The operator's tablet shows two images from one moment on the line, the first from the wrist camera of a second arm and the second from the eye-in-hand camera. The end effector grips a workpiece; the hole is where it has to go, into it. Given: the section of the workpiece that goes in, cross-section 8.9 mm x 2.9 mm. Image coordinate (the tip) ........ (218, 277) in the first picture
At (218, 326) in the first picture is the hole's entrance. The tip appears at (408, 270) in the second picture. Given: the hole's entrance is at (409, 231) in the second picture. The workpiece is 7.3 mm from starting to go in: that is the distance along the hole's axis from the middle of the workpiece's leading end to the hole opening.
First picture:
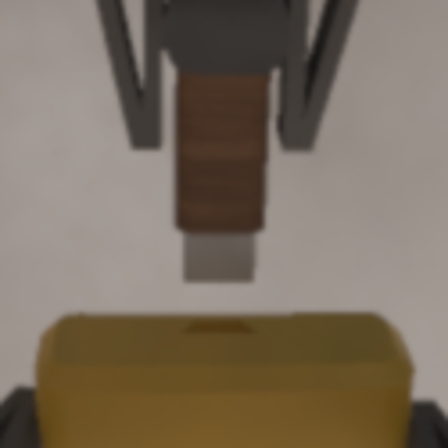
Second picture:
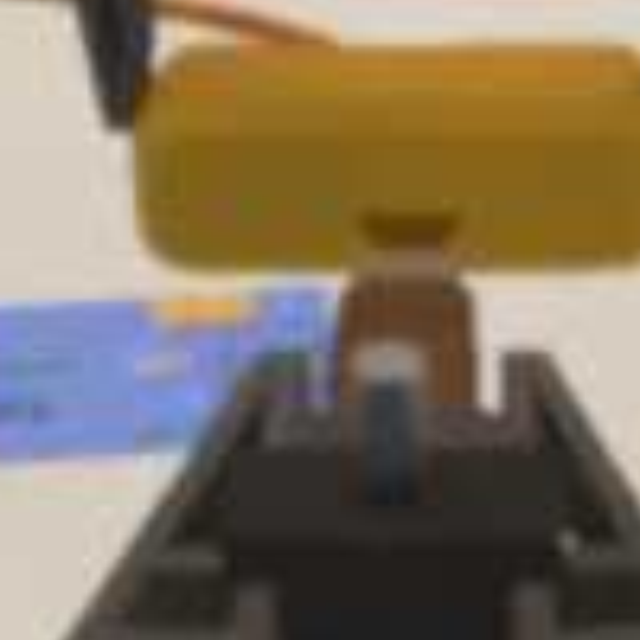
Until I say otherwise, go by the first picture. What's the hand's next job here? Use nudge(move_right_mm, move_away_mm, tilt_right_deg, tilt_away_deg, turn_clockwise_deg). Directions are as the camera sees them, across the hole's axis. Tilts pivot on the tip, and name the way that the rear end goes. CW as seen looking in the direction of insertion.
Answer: nudge(0.0, 0.0, 0, 0, 0)
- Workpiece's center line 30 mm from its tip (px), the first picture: (224, 44)
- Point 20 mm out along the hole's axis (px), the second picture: (405, 348)
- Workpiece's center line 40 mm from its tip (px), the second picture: (399, 565)
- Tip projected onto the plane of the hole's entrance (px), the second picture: (409, 231)
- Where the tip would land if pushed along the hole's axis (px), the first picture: (218, 326)
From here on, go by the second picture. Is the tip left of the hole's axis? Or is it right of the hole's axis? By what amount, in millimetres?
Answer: 0.0 mm
